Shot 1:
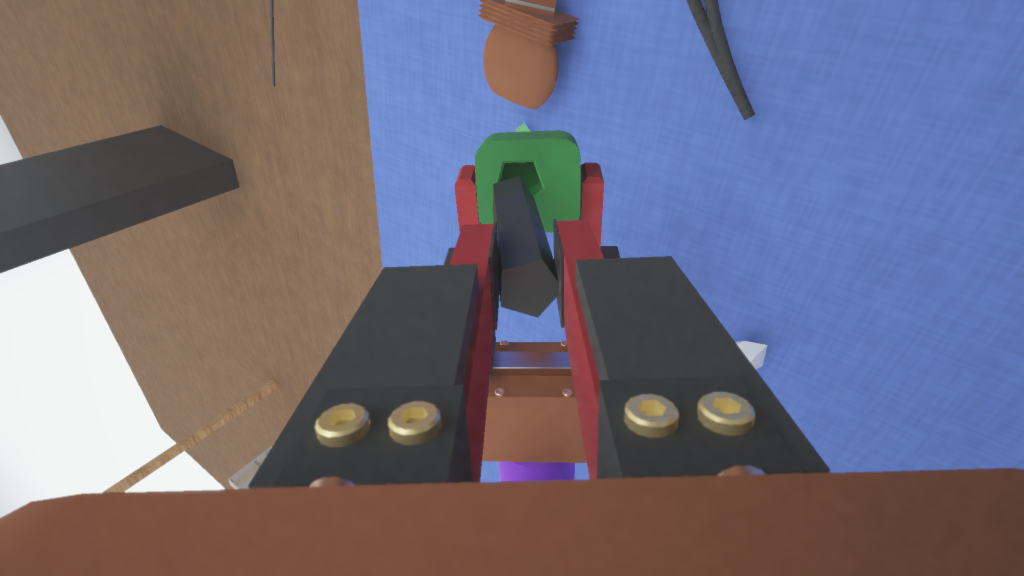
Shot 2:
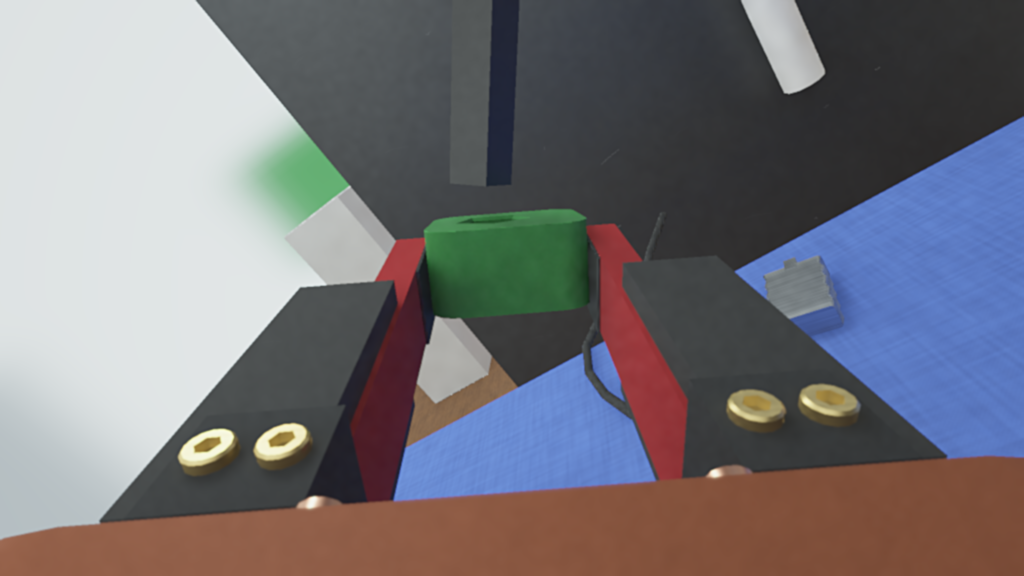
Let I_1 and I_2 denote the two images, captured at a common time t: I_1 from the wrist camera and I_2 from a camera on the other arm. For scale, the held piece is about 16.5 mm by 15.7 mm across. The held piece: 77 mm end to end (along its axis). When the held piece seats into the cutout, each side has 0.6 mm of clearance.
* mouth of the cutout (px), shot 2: x=492, y=219
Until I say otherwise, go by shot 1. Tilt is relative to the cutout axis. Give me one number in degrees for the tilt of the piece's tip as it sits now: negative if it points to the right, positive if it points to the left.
+7.0°
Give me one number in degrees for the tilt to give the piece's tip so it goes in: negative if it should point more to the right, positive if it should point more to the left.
-7.0°
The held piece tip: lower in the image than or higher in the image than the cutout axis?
lower
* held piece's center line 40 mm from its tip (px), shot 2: x=483, y=18
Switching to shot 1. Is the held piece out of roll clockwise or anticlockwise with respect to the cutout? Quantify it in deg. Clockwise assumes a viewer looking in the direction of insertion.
anticlockwise, 13.2°
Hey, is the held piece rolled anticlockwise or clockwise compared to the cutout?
anticlockwise
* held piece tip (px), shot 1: x=511, y=197
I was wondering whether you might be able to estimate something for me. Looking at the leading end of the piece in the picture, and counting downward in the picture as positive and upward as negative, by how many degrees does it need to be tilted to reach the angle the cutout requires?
+2.5°
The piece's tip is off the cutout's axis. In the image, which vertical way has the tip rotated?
Up
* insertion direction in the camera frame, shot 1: [0.06, -0.41, 0.91]
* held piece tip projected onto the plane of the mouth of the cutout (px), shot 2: x=482, y=221
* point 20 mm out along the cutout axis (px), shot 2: x=486, y=145
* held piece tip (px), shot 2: x=478, y=183
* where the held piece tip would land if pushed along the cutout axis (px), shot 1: x=513, y=190
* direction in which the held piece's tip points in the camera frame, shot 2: [-0.05, 0.96, 0.27]
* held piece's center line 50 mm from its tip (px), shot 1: x=521, y=247
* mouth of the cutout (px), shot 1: x=519, y=182
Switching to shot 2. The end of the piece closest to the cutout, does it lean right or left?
It leans left.
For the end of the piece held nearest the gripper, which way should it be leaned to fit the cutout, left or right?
left
